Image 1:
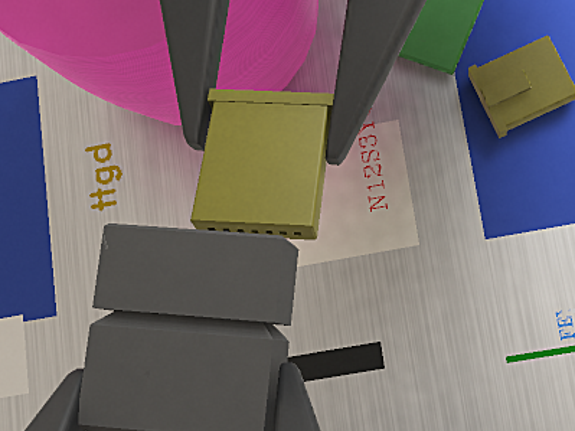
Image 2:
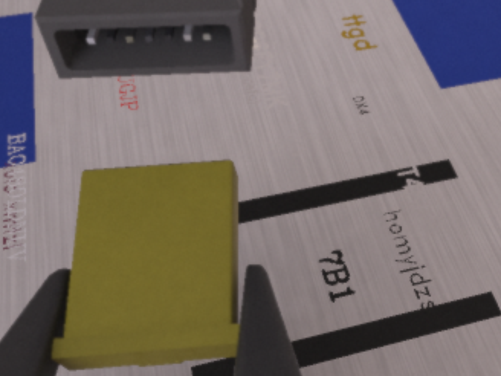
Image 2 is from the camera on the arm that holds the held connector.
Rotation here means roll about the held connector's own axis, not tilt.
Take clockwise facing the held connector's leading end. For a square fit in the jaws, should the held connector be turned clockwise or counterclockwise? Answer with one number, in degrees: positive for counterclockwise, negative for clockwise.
-1
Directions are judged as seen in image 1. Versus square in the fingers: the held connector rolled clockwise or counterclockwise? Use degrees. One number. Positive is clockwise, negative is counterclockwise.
-1
